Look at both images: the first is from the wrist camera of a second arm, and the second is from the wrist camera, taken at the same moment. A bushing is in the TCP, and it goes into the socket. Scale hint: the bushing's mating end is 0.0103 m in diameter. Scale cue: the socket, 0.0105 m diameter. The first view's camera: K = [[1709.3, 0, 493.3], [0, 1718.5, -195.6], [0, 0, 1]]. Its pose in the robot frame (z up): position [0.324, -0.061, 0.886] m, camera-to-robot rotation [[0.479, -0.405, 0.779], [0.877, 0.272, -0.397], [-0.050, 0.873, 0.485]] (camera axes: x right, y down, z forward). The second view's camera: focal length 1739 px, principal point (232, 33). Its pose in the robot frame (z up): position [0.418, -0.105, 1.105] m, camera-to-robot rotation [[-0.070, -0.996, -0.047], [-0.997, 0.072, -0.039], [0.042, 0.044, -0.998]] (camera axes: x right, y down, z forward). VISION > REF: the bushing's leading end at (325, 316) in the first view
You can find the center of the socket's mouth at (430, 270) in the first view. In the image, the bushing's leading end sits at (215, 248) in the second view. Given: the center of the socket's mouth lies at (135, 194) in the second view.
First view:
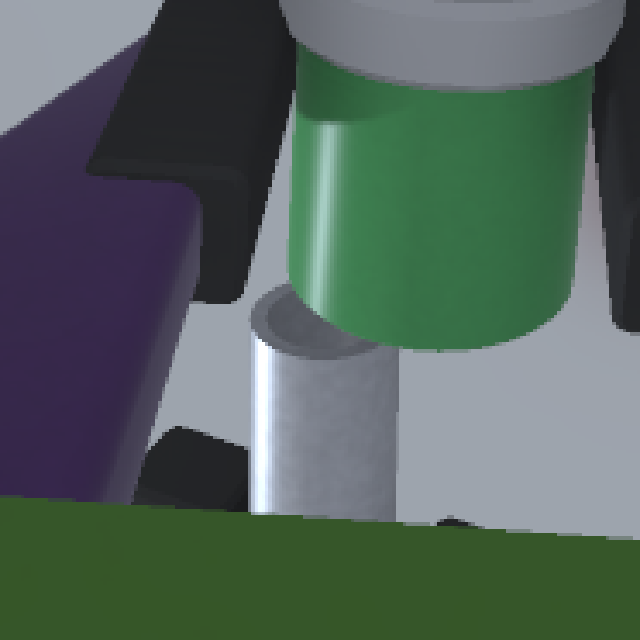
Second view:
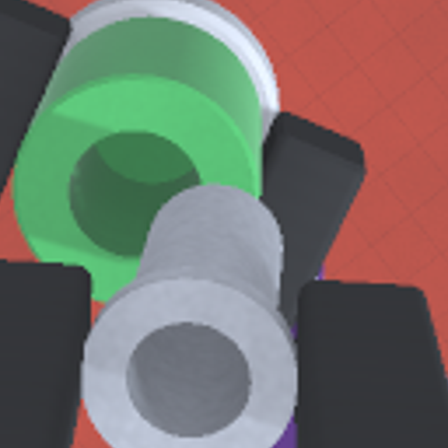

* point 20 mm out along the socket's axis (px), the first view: (411, 519)
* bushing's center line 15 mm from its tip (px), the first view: (323, 504)
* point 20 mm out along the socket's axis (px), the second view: (112, 298)
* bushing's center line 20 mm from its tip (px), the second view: (192, 362)
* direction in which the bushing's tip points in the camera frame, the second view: [0.06, -0.25, 0.97]
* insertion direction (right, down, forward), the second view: [0.02, -0.26, 0.97]
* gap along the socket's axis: 4.1 mm
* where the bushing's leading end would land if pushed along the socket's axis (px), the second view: (217, 228)
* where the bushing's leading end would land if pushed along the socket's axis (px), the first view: (328, 263)
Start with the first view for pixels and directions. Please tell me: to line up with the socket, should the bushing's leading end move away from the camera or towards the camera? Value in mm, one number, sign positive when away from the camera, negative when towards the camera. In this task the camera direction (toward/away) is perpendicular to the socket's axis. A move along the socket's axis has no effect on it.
-0.3
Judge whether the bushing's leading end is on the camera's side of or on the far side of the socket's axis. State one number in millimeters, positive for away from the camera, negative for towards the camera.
+0.3
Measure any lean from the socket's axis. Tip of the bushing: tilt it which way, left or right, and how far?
2° to the right
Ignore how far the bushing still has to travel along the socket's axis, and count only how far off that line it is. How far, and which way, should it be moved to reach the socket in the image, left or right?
6.9 mm right
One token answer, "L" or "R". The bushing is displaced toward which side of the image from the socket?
L
